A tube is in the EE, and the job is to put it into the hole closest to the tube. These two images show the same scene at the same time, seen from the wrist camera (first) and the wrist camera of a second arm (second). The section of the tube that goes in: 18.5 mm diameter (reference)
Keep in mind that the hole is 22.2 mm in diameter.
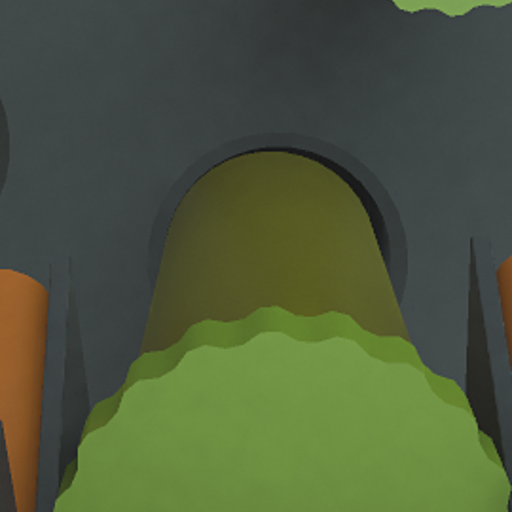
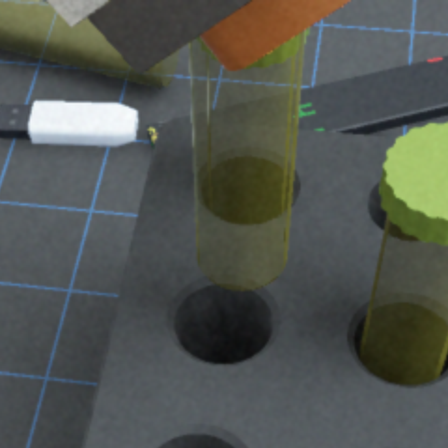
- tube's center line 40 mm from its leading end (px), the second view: [245, 105]
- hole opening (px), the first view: [277, 262]
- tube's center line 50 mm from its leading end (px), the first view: [276, 380]
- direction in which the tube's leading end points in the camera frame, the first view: [-0.01, -0.25, 0.97]

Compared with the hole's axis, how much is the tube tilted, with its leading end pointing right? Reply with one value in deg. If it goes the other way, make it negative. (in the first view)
0.0
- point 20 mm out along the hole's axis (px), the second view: [223, 260]
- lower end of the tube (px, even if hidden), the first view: [270, 255]
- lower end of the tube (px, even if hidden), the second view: [241, 257]
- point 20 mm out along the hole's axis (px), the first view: [280, 301]
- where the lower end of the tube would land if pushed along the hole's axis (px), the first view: [269, 222]
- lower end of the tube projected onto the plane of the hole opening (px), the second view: [240, 313]
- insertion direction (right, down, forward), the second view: [0.04, 0.48, 0.87]

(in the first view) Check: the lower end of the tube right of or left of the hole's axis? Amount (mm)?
left, 0.8 mm

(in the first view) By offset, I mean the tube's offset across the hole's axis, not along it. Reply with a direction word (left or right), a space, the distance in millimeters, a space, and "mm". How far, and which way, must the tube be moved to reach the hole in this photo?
right 0.8 mm
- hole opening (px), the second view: [223, 318]

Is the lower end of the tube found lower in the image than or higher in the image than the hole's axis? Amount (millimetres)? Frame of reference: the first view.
higher, 3.9 mm

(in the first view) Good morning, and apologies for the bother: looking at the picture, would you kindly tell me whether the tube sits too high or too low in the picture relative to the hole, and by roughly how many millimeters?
Too high, by 3.9 mm

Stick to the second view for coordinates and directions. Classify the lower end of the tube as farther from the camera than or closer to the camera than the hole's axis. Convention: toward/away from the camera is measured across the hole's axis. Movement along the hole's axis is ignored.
farther
